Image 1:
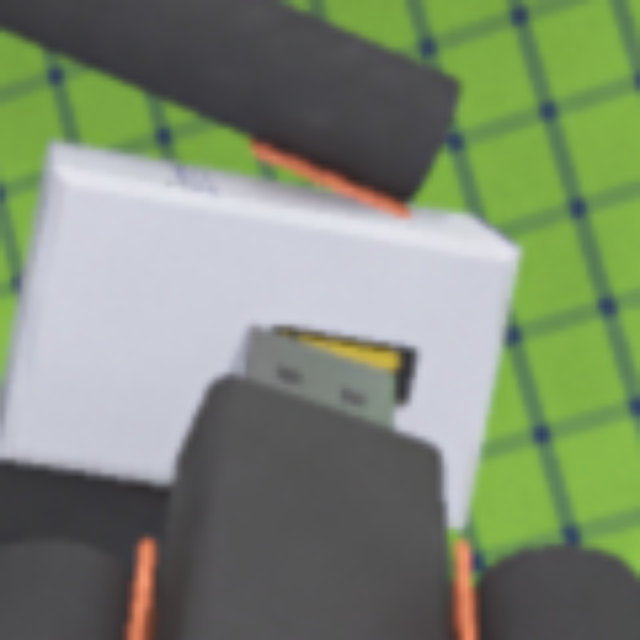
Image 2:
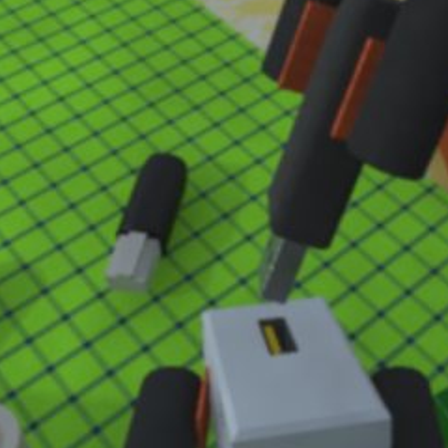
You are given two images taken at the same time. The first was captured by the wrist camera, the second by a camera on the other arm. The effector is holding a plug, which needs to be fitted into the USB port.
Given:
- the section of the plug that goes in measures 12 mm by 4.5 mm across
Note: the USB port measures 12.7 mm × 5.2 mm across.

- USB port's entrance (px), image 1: x=340, y=366
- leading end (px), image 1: x=311, y=369
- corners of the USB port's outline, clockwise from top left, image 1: x=271, y=322, x=420, y=347, x=408, y=408, x=259, y=384
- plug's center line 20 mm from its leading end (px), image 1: x=307, y=524
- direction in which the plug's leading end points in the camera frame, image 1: [-0.01, -0.39, 0.92]
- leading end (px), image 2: x=271, y=284
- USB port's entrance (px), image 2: x=277, y=335
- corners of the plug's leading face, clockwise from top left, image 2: x=258, y=264, x=282, y=272, x=285, y=306, x=258, y=298
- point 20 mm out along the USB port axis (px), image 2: x=274, y=230
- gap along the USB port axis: 0.012 m
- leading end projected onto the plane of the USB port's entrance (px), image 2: x=272, y=349
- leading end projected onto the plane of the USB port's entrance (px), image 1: x=290, y=336
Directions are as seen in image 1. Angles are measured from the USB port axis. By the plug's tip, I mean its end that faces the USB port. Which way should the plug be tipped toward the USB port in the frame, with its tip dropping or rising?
dropping
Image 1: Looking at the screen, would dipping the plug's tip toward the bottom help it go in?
Yes
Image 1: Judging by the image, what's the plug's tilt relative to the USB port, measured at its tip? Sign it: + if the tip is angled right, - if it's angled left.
8°
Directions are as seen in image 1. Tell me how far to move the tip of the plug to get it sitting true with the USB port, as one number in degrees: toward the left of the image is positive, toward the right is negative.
8°
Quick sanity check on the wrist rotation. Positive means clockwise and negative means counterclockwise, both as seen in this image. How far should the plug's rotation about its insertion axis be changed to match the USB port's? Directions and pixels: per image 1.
-9°
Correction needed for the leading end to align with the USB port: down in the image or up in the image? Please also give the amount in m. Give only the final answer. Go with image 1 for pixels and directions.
0.003 m down
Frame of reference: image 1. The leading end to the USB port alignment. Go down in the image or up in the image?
down
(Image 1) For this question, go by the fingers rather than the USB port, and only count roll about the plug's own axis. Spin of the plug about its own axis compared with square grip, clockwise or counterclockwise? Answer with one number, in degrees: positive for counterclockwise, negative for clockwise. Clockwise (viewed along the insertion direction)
-22
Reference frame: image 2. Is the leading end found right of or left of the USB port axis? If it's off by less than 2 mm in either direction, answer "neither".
neither
